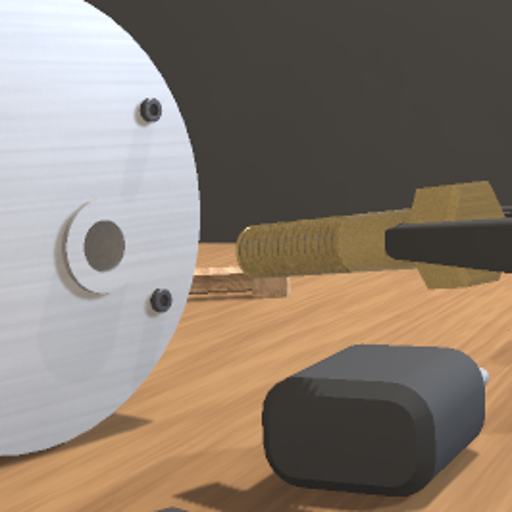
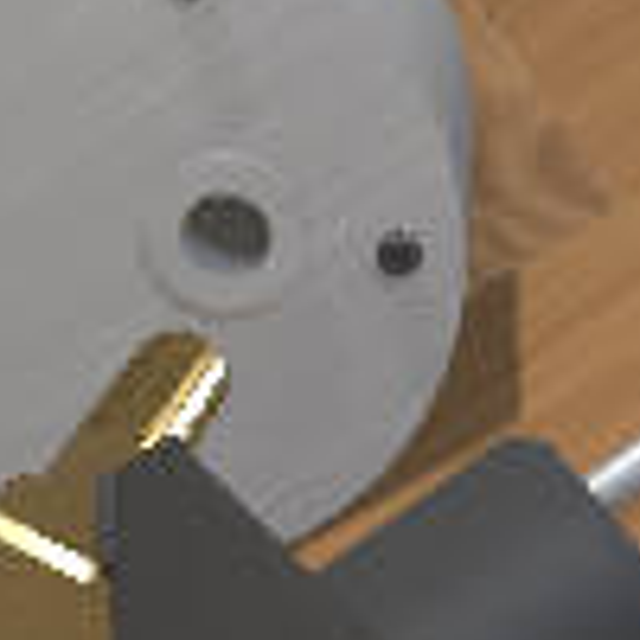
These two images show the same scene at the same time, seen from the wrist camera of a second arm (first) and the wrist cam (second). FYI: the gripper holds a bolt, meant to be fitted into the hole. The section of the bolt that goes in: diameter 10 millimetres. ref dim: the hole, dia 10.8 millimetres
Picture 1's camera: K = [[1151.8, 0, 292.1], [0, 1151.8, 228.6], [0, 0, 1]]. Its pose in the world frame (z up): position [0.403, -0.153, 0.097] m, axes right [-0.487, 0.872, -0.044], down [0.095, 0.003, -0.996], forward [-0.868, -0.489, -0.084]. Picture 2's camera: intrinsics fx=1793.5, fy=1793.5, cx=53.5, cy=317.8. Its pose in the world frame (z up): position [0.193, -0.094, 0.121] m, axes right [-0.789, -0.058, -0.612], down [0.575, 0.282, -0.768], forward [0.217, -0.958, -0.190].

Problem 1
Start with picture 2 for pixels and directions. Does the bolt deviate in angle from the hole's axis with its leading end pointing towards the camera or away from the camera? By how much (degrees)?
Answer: Away, 1°

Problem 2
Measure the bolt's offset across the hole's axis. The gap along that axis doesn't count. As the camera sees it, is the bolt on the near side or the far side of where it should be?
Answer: the near side

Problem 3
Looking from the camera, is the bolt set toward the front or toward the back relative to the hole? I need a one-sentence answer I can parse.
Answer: It is set toward the front.

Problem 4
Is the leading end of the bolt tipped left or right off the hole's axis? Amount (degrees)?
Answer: Right, 6°
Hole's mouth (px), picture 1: [104, 246]
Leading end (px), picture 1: [254, 252]
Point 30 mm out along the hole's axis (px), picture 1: [207, 251]
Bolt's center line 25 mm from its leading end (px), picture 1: [356, 243]
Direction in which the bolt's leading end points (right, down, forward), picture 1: [-0.71, 0.07, 0.70]
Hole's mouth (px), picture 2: [225, 236]
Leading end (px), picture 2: [181, 374]
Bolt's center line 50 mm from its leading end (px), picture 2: [7, 625]
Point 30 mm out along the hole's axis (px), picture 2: [185, 339]
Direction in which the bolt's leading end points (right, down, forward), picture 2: [0.32, -0.34, 0.88]
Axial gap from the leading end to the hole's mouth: 4.05 cm
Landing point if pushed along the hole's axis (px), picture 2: [235, 228]
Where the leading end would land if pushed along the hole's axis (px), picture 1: [110, 245]

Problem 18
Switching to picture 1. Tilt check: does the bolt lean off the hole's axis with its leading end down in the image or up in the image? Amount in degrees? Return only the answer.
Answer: Down, 5°

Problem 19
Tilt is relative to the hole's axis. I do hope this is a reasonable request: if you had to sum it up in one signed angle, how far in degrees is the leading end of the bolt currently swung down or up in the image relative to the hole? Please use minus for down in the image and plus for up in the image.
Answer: -5°

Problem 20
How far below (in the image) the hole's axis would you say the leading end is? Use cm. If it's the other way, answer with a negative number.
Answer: -0.03

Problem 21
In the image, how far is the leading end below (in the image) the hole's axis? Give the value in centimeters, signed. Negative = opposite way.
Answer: -0.03
